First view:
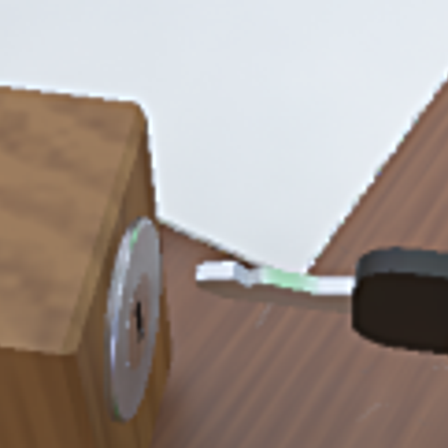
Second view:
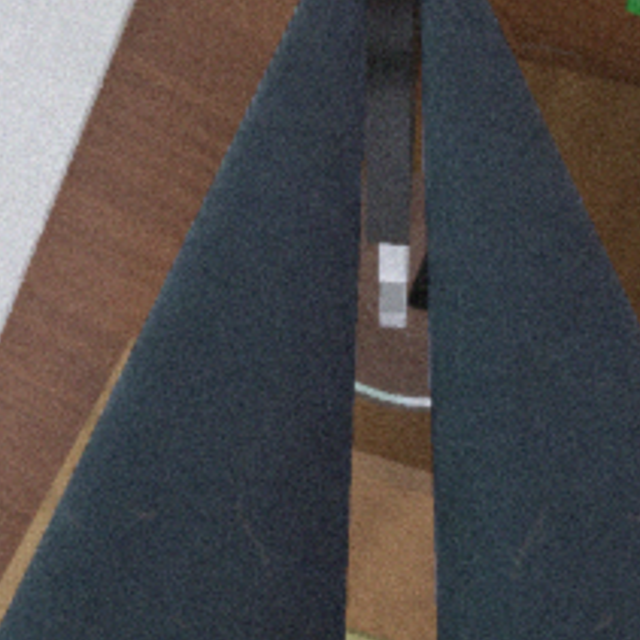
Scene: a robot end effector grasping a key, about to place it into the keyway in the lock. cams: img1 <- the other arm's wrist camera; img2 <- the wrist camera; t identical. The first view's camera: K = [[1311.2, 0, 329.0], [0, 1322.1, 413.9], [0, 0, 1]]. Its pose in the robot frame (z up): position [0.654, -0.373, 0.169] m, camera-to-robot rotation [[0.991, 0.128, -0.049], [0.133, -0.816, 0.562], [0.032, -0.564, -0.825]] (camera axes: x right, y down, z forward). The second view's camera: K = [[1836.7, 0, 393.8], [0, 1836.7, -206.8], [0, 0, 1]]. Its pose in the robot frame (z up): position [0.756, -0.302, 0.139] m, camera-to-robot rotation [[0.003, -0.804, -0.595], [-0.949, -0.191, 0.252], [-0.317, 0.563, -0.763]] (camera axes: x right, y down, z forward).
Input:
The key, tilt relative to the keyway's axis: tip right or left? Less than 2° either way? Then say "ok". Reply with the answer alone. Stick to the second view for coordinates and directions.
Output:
ok

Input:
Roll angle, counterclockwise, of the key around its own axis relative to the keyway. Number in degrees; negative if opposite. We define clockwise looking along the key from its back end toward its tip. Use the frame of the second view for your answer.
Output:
16

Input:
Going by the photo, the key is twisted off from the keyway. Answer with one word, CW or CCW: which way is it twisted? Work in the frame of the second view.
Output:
CCW

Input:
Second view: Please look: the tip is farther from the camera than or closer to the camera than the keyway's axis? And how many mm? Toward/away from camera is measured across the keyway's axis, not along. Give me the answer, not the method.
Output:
Closer, 10.8 mm
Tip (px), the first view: (198, 275)
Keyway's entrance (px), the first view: (139, 321)
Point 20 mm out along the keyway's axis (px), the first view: (290, 341)
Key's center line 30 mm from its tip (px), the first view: (439, 306)
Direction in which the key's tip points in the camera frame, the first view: [-0.99, -0.13, 0.05]
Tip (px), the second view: (393, 316)
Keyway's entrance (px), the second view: (428, 278)
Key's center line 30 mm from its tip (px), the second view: (394, 63)
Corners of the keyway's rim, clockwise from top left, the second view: (427, 245), (451, 252), (428, 312), (403, 305)
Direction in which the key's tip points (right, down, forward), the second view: [0.00, 0.80, 0.59]
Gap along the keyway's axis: 8.4 mm
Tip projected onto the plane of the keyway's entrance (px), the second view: (393, 377)
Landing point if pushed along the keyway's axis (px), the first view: (130, 267)

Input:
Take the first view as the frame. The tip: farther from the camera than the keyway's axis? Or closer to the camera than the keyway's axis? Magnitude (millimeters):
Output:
Closer, 9.0 mm

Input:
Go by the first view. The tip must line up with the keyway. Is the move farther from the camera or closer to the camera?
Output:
Farther
